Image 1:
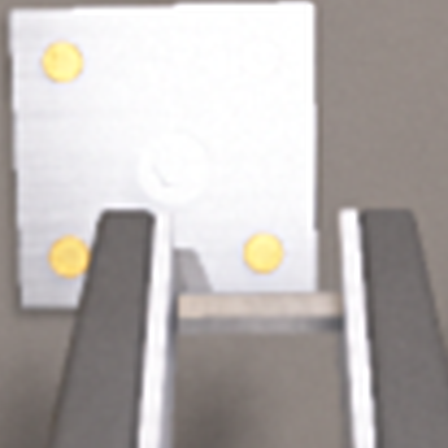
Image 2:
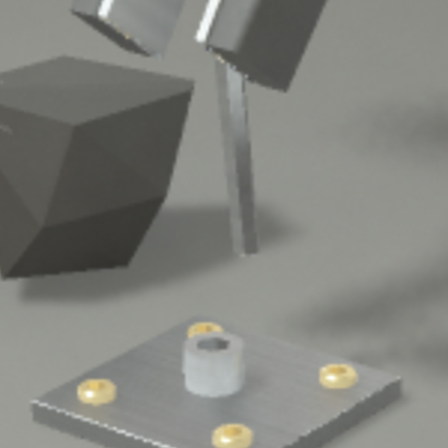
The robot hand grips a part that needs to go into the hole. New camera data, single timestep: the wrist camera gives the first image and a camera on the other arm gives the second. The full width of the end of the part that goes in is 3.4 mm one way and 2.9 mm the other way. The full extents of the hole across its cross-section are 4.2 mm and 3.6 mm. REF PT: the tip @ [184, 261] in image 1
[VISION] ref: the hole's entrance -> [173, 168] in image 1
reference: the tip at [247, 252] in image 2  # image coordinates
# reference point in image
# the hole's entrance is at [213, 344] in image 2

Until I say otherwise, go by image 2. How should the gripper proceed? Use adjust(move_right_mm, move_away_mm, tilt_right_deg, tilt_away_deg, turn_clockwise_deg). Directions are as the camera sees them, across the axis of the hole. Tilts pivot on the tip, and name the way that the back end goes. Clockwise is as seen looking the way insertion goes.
adjust(-4.3, -7.5, 4, -3, -1)
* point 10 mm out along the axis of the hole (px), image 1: [167, 175]
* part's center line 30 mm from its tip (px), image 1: [199, 310]
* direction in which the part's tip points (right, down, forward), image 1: [-0.09, -0.09, 0.99]
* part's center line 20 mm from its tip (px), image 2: [230, 83]
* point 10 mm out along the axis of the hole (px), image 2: [210, 264]
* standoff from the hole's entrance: 8.3 mm
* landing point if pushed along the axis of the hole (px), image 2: [248, 318]
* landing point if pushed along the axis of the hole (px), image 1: [188, 251]
